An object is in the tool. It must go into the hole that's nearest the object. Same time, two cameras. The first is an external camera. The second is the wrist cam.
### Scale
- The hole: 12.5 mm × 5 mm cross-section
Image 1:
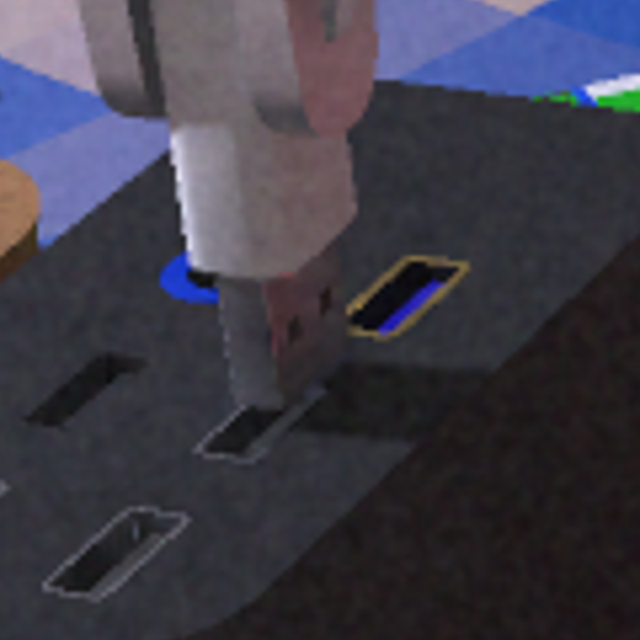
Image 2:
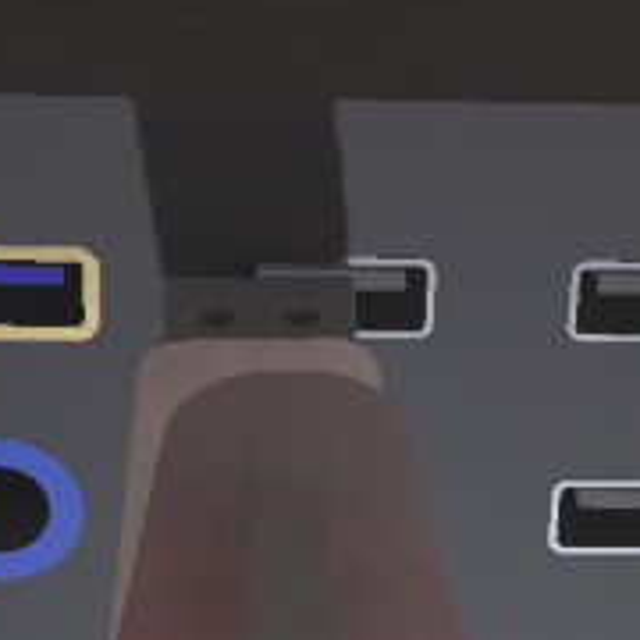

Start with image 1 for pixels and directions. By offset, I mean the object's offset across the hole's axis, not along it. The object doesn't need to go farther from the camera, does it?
No, it doesn't.
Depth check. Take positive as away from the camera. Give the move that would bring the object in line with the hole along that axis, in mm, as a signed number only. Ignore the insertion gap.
-3.6
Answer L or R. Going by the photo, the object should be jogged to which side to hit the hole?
L
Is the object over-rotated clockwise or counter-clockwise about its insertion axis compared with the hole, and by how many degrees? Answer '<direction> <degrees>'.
counter-clockwise 1.9
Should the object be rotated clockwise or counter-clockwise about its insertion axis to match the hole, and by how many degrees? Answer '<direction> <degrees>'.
clockwise 1.9
